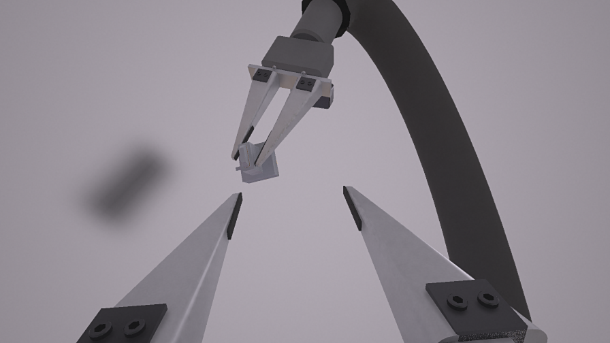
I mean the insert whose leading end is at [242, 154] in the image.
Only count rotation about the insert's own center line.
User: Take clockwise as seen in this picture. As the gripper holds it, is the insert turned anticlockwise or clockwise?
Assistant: anticlockwise
